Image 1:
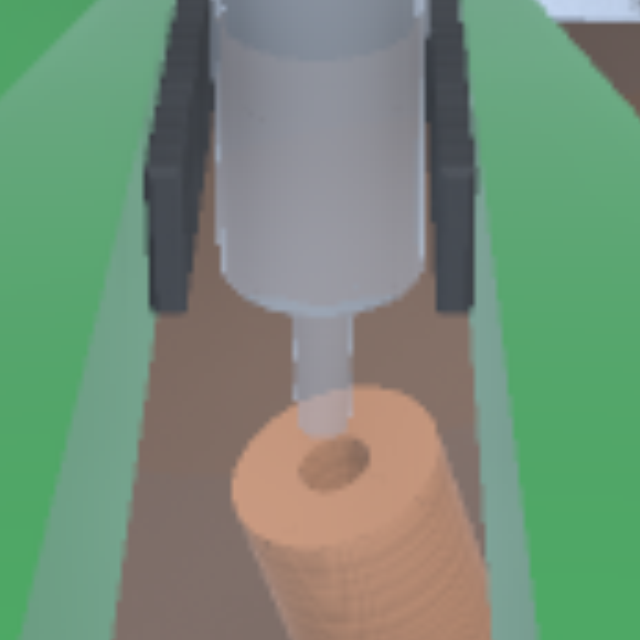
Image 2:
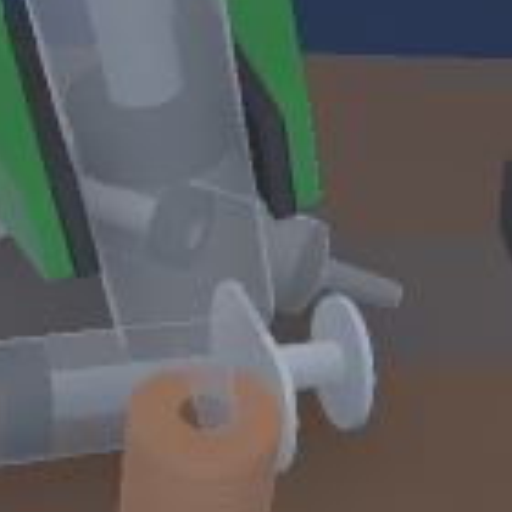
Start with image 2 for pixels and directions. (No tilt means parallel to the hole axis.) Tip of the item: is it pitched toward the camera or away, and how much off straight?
Away, 10°
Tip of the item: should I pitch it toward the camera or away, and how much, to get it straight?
Toward, 10°
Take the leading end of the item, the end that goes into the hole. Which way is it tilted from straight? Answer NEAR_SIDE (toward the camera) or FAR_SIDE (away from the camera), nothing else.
FAR_SIDE
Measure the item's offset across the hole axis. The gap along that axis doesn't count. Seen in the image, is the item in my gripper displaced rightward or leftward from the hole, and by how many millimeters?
Rightward, 2 mm
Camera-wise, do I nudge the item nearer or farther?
farther
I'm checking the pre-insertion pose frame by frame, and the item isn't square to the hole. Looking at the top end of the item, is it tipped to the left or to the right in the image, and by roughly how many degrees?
To the left, about 13°
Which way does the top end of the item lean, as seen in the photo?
Left
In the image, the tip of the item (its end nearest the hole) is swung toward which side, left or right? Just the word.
right
